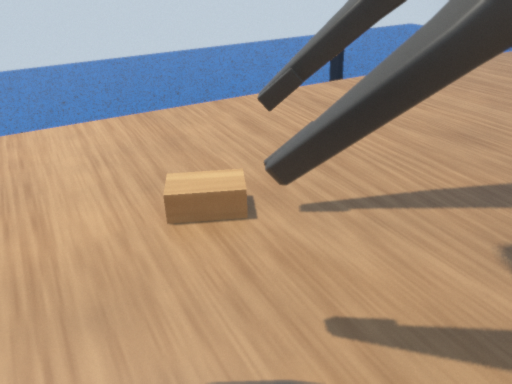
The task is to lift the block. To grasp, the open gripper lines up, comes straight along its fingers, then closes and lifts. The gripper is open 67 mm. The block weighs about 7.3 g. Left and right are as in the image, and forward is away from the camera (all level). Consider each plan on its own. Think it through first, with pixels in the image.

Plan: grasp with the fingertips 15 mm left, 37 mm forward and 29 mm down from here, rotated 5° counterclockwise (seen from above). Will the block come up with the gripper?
Open fingertips: [227, 140] and [239, 199]
Their height above the table: 20 mm
Way in: clear.
Between the pads: nothing. They close 4 mm to the side of it.
Answer: No

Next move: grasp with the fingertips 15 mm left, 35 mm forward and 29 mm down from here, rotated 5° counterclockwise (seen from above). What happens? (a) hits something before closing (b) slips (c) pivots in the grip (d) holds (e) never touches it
Open fingertips: [227, 141] and [238, 201]
Their height above the table: 21 mm
Way in: clear.
Between the pads: nothing. They close 4 mm to the side of it.
Answer: e
